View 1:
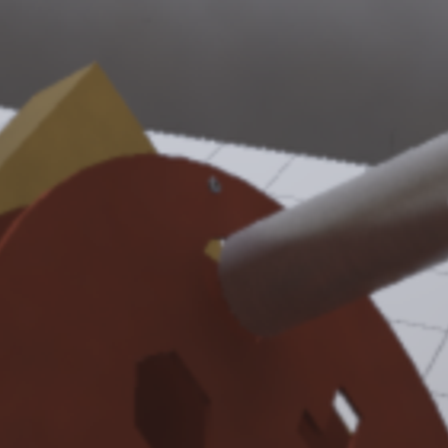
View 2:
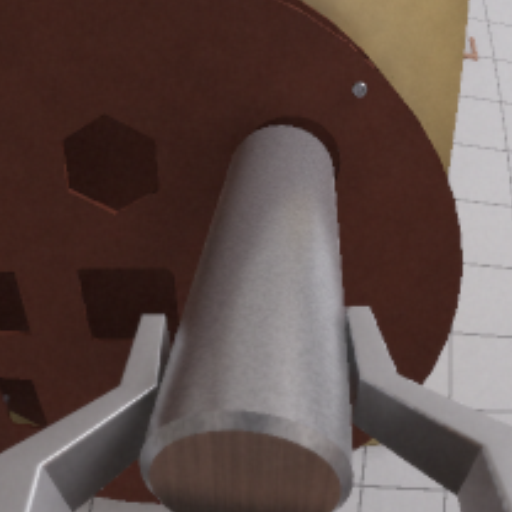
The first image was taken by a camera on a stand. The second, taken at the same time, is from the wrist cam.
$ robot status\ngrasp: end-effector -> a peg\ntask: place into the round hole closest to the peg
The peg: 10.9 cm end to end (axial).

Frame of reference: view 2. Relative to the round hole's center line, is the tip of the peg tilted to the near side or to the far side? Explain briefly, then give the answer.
Tip at (281, 171)
50 mm back along its center line: (271, 264)
If it were straight, that would be at (296, 270)
The difference has a component of 8.9 px to the near side
At about 3.73 px/mm, that's 8.9 / 3.73 = 2.4 mm
Its rear end leans asin(2.4 / 50) = 3° that way, so its tip points to the far side
Answer: Far side

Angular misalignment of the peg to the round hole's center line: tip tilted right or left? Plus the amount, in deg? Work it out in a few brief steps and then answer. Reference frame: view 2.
Tip at (281, 171)
50 mm back along its center line: (271, 264)
If it were straight, that would be at (296, 270)
The difference has a component of 24.1 px left
At about 4.6 px/mm, that's 24.1 / 4.6 = 5.2 mm
Its rear end leans asin(5.2 / 50) = 6° that way, so its tip points right
Answer: Right, 6°
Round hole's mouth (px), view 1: (237, 288)
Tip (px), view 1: (250, 286)
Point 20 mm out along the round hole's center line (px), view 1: (296, 260)
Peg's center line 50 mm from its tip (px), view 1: (394, 221)
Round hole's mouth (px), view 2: (289, 163)
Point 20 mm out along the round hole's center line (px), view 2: (295, 194)
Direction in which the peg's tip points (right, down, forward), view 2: [0.06, -0.40, 0.91]
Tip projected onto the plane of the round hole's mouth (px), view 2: (280, 164)
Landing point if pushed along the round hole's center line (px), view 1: (234, 294)
